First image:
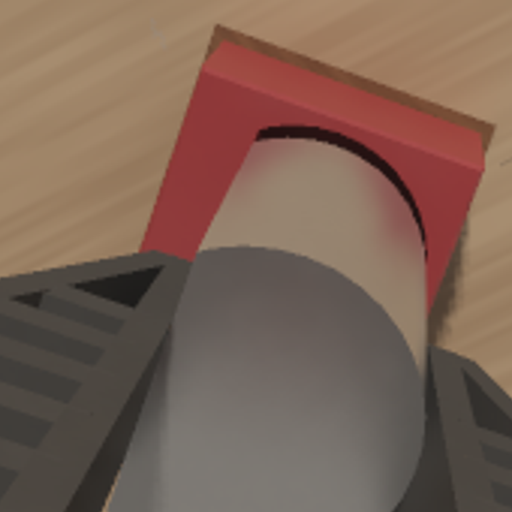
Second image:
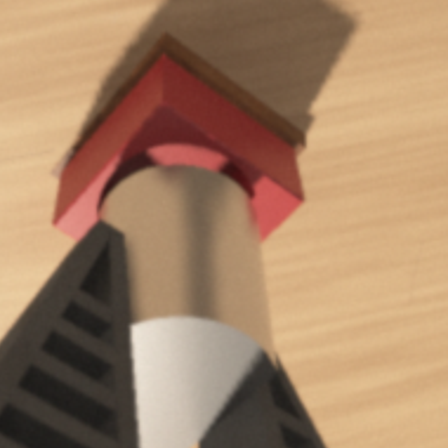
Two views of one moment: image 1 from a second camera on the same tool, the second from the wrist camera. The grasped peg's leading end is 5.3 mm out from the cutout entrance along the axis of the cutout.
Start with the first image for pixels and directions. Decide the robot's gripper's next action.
It's lined up and straight, so push it straight in.
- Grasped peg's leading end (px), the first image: (290, 269)
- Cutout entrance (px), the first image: (295, 253)
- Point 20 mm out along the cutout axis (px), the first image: (275, 324)
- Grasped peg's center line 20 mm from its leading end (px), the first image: (268, 345)
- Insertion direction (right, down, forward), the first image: [-0.02, -0.24, 0.97]
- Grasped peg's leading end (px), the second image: (177, 234)
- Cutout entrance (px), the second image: (177, 214)
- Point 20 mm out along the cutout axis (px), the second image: (178, 296)
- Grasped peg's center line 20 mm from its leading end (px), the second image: (178, 320)
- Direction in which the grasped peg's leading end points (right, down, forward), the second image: [-0.02, -0.43, 0.90]
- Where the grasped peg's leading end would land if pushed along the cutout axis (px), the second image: (177, 215)
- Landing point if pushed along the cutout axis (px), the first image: (295, 253)
